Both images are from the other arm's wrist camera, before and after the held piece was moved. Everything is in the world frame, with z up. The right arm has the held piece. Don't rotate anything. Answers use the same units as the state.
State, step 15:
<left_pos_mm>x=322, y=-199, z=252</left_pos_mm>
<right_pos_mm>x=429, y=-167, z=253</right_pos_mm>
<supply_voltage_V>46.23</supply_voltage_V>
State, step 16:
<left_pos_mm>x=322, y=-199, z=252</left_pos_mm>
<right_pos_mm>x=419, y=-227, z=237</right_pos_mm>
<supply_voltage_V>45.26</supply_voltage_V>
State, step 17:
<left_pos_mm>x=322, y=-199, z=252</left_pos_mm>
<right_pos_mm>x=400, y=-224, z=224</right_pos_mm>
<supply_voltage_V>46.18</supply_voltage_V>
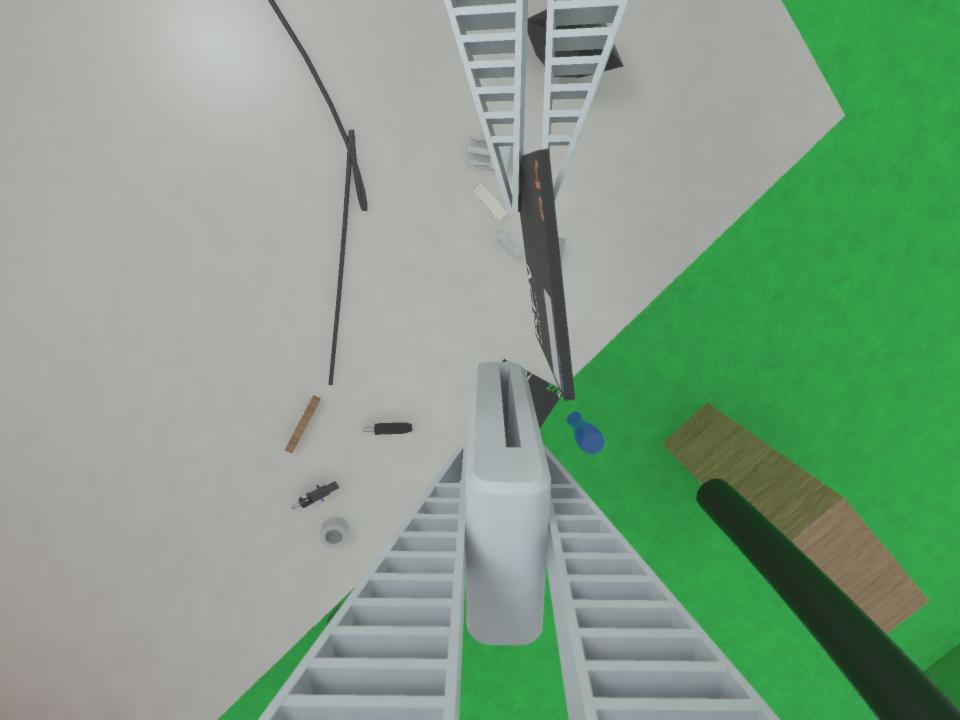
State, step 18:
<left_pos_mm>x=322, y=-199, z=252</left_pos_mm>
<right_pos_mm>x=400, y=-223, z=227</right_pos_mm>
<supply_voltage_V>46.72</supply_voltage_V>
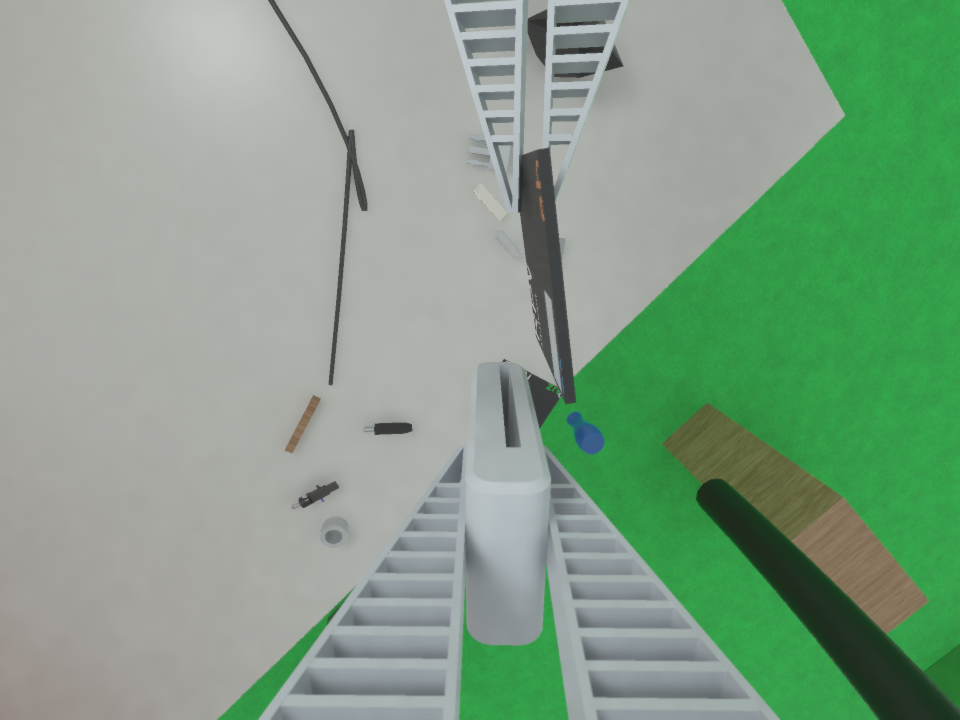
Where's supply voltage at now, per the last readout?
46.72 V

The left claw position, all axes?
x=322, y=-199, z=252

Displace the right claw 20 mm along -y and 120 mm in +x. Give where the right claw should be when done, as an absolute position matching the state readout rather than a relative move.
x=520, y=-243, z=227
